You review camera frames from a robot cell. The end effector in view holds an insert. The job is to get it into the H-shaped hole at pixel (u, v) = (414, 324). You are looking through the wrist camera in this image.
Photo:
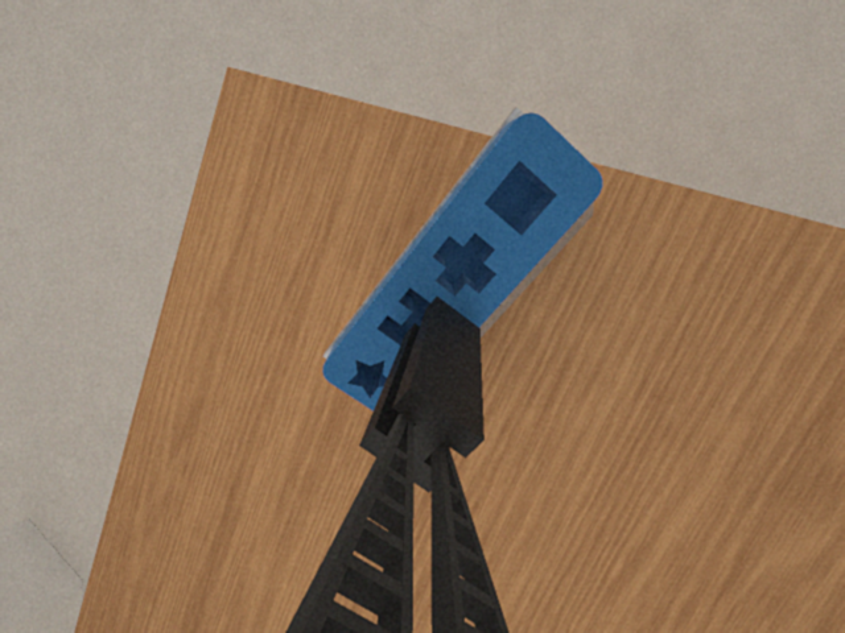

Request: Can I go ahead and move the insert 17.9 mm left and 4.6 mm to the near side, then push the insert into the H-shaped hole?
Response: No. Swing the insert's back end 7° right, pivoting on its tip. Then make that move, and push it straight in.
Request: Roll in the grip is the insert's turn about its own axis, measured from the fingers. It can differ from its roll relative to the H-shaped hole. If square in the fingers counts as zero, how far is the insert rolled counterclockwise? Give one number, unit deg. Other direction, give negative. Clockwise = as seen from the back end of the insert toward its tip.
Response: 5
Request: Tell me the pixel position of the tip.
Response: (441, 331)
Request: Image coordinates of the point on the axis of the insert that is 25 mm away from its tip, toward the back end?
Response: (438, 347)
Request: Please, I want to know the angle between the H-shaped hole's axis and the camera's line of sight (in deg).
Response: 21
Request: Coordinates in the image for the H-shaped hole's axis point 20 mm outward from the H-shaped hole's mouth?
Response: (414, 336)
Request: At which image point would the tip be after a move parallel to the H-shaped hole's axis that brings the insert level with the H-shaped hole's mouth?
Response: (441, 329)
